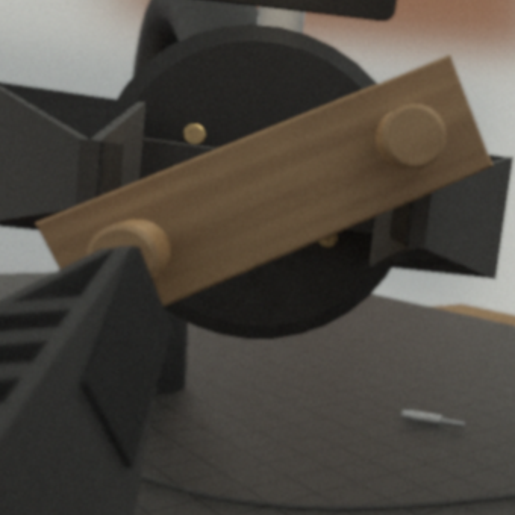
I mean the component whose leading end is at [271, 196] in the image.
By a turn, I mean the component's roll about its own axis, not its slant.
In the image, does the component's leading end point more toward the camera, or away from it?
toward

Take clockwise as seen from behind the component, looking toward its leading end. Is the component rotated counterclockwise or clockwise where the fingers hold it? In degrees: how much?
30° clockwise
